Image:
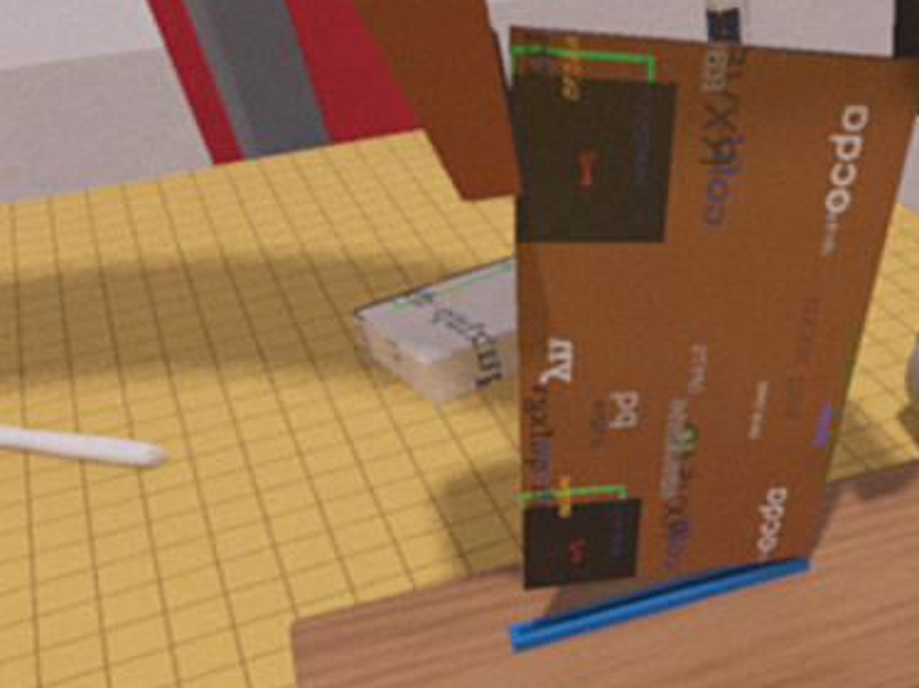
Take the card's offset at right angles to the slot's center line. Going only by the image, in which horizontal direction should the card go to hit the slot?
Leftward

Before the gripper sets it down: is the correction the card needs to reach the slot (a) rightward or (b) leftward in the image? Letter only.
b

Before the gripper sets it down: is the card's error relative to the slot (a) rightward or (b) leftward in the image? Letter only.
a

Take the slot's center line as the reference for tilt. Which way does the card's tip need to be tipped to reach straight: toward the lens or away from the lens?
Toward the lens, by 4°.

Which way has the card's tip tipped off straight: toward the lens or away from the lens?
Away from the lens, by 4°.

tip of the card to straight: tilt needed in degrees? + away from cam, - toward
-4°

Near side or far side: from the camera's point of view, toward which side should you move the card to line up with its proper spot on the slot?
Far side

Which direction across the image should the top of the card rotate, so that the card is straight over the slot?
Left
